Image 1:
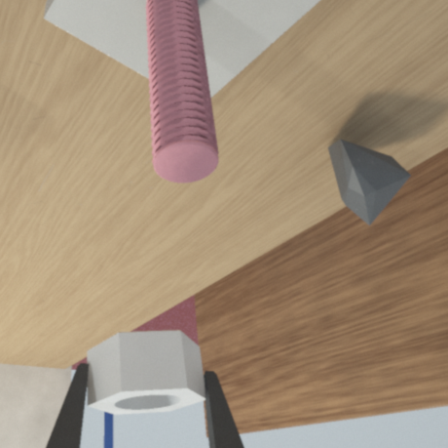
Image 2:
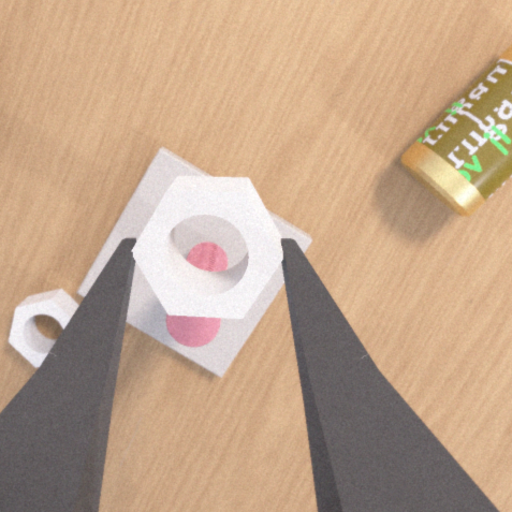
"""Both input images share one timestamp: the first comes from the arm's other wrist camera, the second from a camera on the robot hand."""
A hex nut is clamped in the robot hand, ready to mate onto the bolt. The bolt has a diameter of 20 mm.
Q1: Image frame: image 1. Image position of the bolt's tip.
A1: [186, 164]

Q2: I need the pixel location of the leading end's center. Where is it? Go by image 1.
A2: [144, 347]

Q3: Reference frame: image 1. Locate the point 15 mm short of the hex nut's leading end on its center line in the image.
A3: [147, 395]

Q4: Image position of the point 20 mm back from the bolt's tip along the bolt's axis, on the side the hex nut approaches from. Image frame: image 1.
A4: [191, 223]

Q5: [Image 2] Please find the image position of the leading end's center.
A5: [212, 235]

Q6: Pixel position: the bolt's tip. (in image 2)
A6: [192, 322]

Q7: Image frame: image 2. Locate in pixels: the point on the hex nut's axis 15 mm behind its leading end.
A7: [206, 253]

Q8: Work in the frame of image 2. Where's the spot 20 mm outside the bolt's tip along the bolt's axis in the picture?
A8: [187, 345]

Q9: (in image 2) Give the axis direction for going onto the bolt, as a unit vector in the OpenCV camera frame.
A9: [0.08, -0.20, 0.98]

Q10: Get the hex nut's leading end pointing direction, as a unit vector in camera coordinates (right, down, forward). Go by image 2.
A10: [0.12, -0.26, 0.96]

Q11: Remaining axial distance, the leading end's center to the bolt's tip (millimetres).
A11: 42.7 mm

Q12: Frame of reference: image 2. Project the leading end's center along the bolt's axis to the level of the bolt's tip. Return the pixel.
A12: [219, 205]

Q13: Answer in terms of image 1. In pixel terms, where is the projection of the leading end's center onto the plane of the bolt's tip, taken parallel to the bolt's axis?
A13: [141, 233]

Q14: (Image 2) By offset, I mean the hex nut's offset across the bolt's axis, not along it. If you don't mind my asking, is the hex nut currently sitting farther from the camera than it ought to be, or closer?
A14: closer

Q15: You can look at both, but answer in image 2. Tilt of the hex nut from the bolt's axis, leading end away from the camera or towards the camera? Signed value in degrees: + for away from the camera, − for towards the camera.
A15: -4.0

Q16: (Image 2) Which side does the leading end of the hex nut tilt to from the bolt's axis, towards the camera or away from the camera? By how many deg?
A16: towards, 4.0°

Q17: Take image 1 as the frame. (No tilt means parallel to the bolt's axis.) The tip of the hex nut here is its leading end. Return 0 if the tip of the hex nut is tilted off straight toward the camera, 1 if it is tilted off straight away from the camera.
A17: 1

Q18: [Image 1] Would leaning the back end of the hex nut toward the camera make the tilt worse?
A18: Yes
